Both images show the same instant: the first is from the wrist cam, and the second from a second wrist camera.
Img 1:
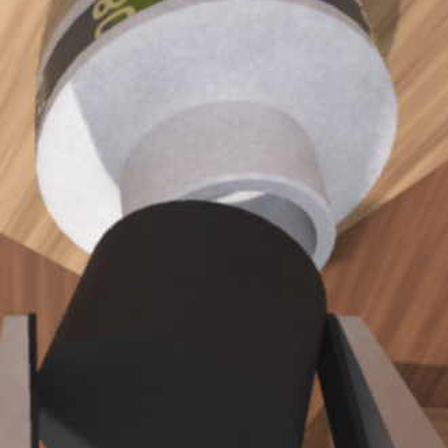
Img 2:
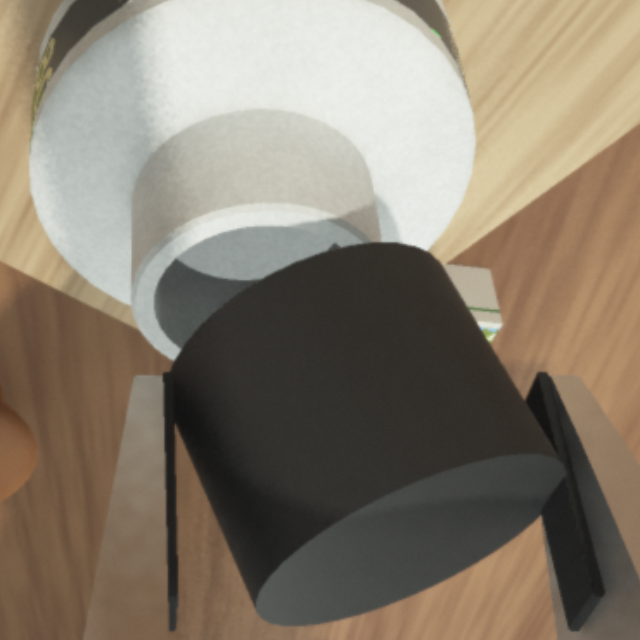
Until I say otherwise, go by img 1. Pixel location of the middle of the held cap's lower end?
(202, 298)
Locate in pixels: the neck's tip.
(229, 254)
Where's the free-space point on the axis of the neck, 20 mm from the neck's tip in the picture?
(251, 366)
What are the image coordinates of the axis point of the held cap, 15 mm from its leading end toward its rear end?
(178, 373)
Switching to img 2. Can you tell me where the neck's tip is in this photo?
(258, 302)
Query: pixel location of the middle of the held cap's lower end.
(305, 345)
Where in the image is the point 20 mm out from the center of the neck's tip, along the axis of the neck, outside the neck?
(269, 444)
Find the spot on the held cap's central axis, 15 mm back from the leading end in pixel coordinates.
(363, 457)
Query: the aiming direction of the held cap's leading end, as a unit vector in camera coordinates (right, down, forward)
[-0.34, -0.83, 0.45]
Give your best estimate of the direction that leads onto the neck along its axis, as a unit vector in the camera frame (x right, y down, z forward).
[0.00, -0.83, 0.56]
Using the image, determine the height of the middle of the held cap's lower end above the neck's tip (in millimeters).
7.3
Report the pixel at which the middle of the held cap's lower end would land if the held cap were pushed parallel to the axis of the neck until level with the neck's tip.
(300, 295)
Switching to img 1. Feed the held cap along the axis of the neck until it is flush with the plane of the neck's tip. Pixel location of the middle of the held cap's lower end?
(196, 259)
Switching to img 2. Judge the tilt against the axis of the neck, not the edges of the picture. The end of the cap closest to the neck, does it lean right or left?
It leans left.
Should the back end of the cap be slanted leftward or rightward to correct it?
It should be slanted leftward.
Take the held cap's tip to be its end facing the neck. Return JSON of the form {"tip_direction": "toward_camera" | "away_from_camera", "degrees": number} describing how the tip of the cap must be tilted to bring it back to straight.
{"tip_direction": "away_from_camera", "degrees": 9}
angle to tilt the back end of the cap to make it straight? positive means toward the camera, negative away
+9°
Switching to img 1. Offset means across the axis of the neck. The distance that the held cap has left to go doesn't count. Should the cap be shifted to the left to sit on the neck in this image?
No
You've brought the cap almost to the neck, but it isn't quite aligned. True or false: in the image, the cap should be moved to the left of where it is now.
False
